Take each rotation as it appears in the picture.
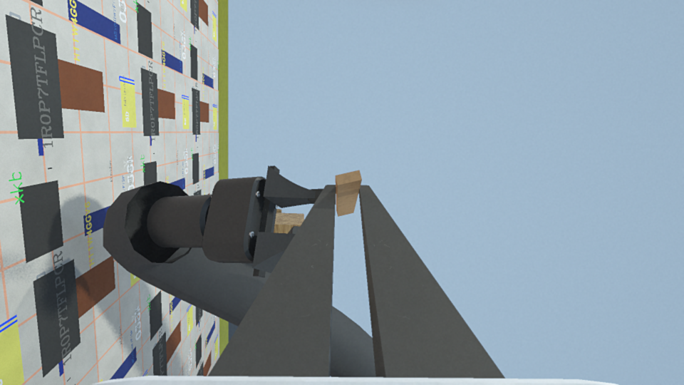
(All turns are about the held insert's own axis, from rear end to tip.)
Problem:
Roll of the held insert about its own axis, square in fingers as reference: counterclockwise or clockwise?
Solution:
counterclockwise
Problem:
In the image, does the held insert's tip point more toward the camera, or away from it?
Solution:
away
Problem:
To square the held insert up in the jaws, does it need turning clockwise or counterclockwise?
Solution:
clockwise
